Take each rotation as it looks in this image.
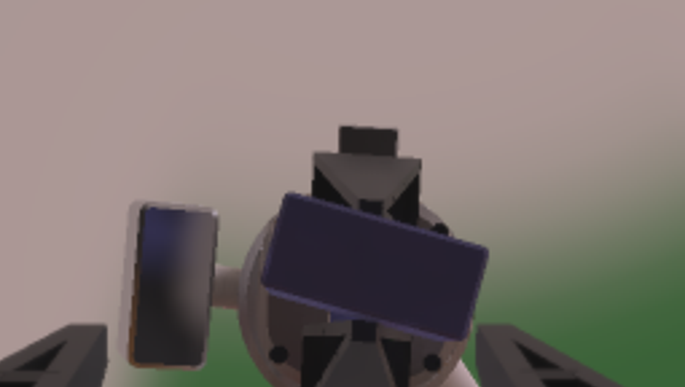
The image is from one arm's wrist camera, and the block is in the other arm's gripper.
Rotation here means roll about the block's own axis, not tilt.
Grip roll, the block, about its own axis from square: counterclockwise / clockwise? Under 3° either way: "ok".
clockwise
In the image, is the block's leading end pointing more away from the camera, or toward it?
toward
